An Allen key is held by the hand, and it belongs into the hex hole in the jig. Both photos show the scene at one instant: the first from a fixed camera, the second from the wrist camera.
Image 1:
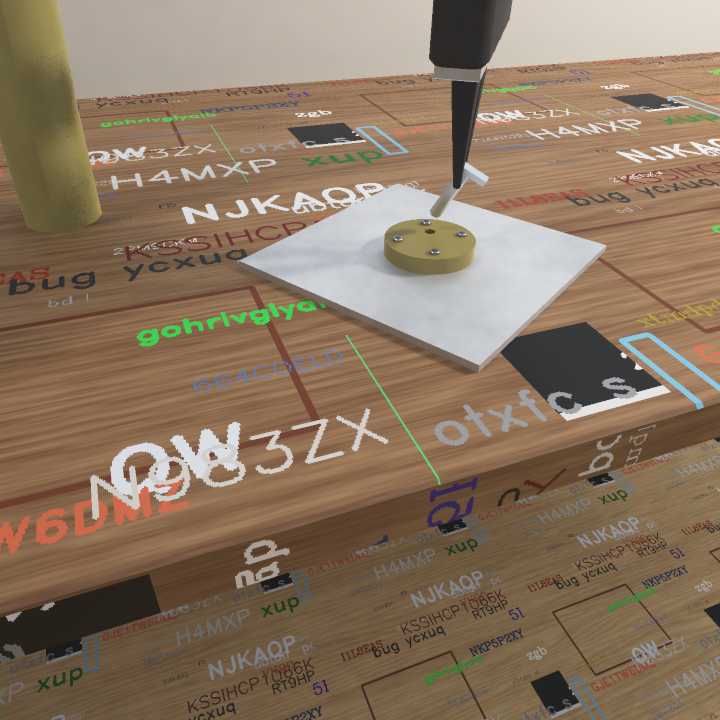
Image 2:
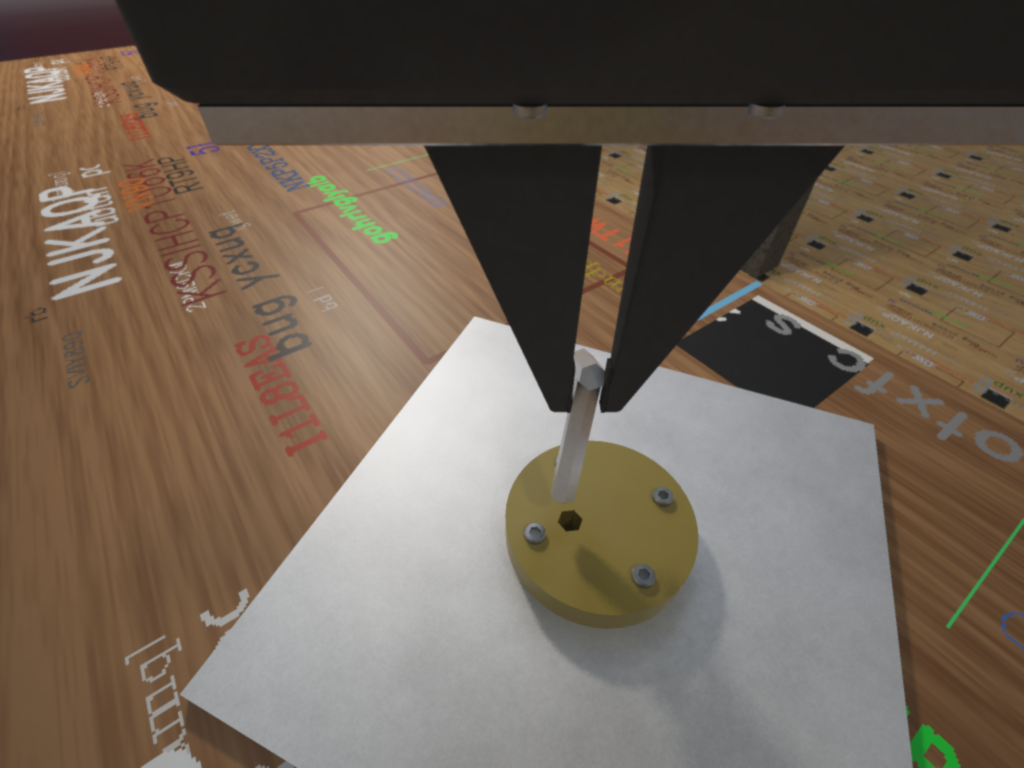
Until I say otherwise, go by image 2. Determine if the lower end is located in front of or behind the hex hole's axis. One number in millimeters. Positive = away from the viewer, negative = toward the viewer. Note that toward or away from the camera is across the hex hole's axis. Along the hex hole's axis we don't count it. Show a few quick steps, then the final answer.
Image 2: lower end at (561,497), hex hole at (570,520)
Image 1: lower end at (434,214), hex hole at (430,231)
Let g be the gap along the axis, d the offset away from image 2's camera, and s the offset to the right in image 2
s ≈ -3.3 mm
In image 2 it looks 5.7 mm out along the axis: 0.49 g + 0.87 d + 0.02 s = 5.7
In image 1 it looks 10.8 mm out along the axis: 0.91 g - 0.14 d - 0.4 s = 10.8
Solving: g = 10.5 mm, d = 0.7 mm
Answer: +0.7

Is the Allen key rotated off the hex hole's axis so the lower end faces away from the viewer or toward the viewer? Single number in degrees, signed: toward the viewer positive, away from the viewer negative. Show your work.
Lower end at (561,497)
30 mm back along its center line: (583,399)
If it were straight, that would be at (570,431)
The difference has a component of 43.8 px away from the viewer
At about 2.95 px/mm, that's 43.8 / 2.95 = 14.8 mm
Its top leans asin(14.8 / 30) = 30° that way, so its lower end points toward the viewer
Answer: +30

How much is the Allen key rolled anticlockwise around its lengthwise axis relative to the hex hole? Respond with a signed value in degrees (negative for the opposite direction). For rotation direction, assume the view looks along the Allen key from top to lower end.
+23

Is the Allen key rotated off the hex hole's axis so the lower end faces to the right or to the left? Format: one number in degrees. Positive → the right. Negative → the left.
-4
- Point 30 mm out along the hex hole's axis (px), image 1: (434,185)
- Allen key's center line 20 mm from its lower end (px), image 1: (451,191)
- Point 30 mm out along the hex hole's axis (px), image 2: (580,461)
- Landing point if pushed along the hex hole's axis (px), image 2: (559,516)
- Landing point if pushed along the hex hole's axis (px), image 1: (432,229)

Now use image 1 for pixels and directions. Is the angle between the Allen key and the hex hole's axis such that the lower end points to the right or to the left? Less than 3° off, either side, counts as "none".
Left

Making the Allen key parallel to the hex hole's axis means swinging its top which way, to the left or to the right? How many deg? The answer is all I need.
26° left
